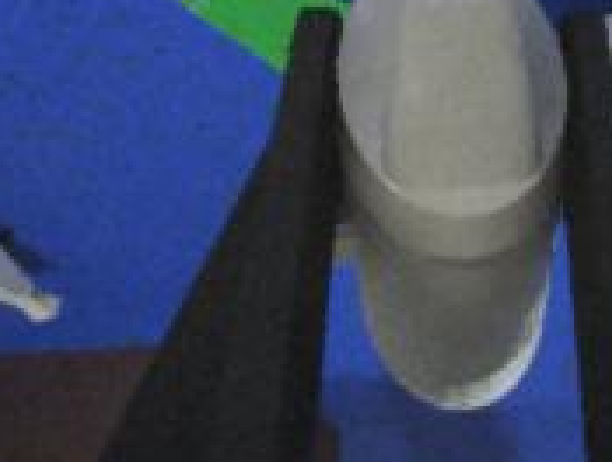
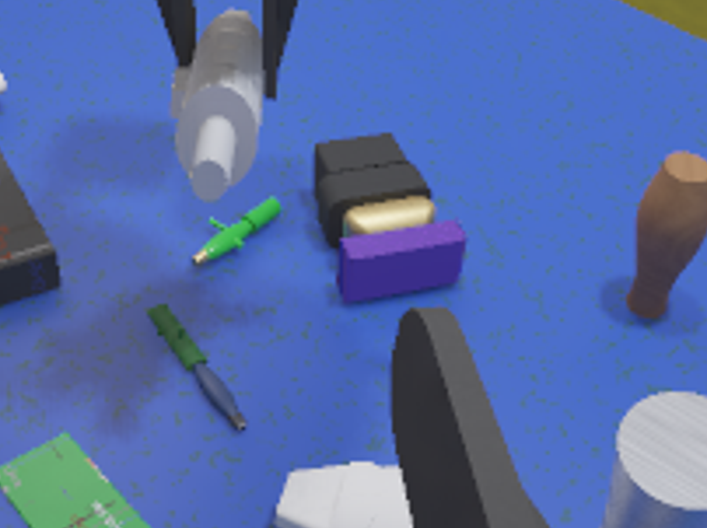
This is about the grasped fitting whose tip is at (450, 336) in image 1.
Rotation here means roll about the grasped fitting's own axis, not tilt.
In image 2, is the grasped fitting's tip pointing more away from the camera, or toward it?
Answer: Toward

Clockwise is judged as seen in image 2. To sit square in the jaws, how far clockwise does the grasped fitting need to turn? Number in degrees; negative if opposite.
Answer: -6

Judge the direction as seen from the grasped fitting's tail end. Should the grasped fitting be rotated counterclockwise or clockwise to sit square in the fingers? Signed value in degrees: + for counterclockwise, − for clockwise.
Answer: -6
